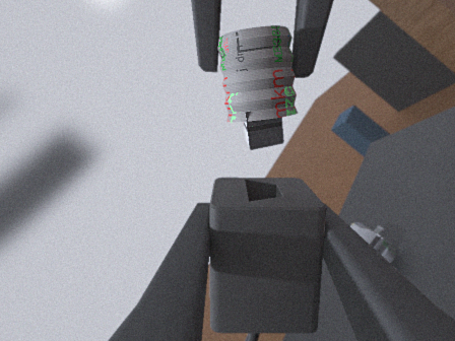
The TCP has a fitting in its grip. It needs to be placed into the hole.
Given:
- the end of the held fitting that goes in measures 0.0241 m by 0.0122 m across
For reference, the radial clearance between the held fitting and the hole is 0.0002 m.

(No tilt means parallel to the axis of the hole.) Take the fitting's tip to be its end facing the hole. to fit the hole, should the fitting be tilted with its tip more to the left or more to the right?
left
